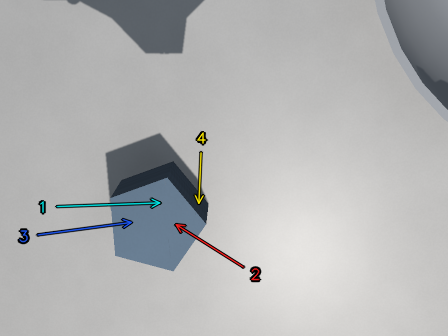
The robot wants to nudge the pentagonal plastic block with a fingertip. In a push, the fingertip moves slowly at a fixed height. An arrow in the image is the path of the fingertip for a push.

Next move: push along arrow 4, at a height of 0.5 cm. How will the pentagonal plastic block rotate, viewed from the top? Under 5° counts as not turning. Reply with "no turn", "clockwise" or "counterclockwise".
clockwise
